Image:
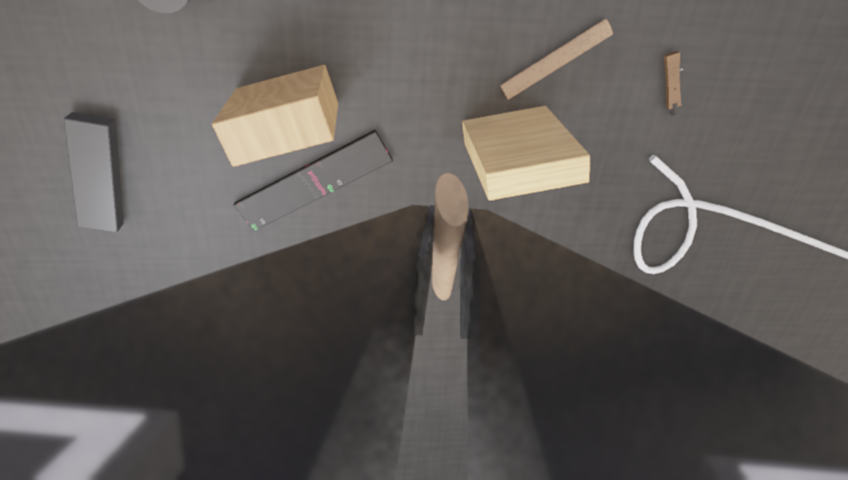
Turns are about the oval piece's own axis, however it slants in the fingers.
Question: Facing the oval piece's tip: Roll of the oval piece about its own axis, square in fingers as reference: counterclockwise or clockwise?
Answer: Clockwise
